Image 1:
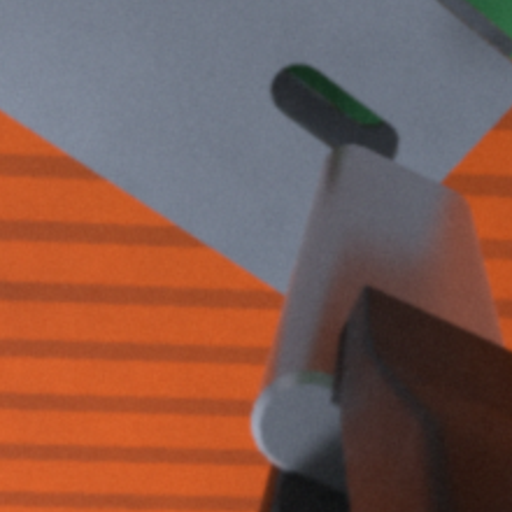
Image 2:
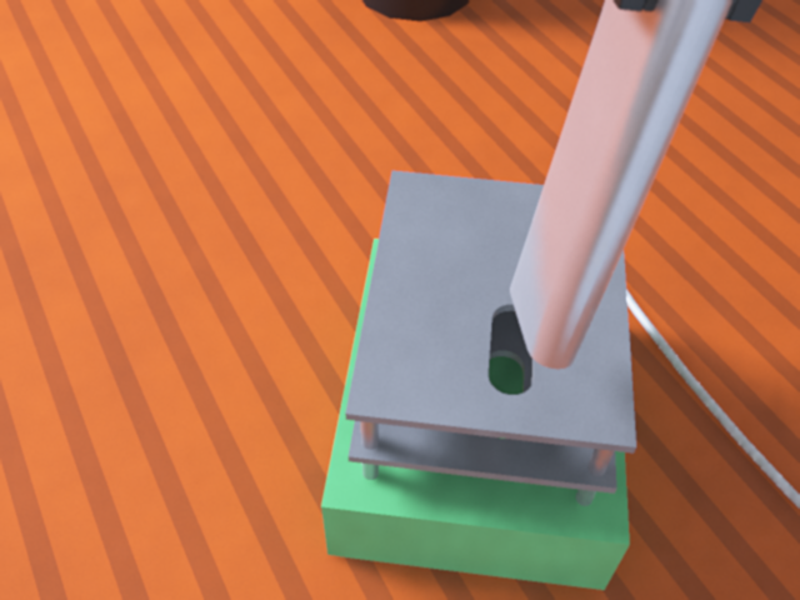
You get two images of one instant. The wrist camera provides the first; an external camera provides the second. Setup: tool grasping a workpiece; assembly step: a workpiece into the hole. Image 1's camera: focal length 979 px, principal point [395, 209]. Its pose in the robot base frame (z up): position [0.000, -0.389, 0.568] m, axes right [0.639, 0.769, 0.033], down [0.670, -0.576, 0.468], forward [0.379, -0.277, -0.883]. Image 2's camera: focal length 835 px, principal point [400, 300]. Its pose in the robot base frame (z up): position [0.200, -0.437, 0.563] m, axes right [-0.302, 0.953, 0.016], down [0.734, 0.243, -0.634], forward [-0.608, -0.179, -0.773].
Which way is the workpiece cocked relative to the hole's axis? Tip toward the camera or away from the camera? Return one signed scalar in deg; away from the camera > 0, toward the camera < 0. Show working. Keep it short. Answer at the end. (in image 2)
If it were straight, the workpiece would be seen about 39° from end-on
It's seen about 48° from end-on
Its tail end leans 48 - 39 = 9° away from the camera, so its tip points toward the camera
Final answer: -9

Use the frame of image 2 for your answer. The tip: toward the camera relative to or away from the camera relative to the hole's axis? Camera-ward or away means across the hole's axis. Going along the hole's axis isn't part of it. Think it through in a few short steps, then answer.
Image 2: tip at [540, 324], hole at [512, 347]
Image 1: tip at [396, 194], hole at [336, 118]
Let g be the gap along the axis, d the offset away from image 2's camera, and s the offset to the right in image 2
s ≈ 5.9 mm
In image 2 it looks 7.1 mm out along the axis: 0.6 g + 0.8 d - 0.02 s = 7.1
In image 1 it looks 13.8 mm out along the axis: 0.39 g - 0.63 d - 0.67 s = 13.8
Solving: g = 27.2 mm, d = -11.4 mm
Final answer: toward

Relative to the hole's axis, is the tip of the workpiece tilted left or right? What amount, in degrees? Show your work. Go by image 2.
Tip at [540, 324]
50 mm back along its center line: [605, 153]
If it were straight, that would be at [577, 170]
The difference has a component of 24.7 px right
At about 5.04 px/mm, that's 24.7 / 5.04 = 4.9 mm
Its tail end leans asin(4.9 / 50) = 6° that way, so its tip points left
Final answer: left, 6 degrees

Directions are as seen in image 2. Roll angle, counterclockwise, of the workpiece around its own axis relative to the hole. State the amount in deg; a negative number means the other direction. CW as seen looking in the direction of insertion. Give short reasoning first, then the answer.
Across its tip, its midline runs from [521, 323] to [559, 324]
Matched to the hole, that would run from [521, 320] to [560, 328]
So it's rolled about 13° counterclockwise
Final answer: 13
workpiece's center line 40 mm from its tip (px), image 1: [397, 269]
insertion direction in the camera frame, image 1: [-0.03, -0.47, 0.88]
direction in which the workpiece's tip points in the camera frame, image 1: [0.00, -0.30, 0.95]
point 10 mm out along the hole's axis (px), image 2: [516, 326]
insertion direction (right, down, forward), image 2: [-0.02, 0.63, 0.77]
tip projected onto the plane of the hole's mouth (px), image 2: [525, 385]
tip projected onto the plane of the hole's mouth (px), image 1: [392, 137]

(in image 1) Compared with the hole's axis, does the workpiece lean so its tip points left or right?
right

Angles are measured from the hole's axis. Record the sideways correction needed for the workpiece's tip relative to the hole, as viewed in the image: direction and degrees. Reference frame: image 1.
Left, 2°

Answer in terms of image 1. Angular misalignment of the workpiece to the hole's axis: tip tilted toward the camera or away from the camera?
away

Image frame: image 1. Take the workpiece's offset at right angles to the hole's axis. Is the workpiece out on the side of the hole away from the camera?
Yes

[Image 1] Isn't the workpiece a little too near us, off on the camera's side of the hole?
No
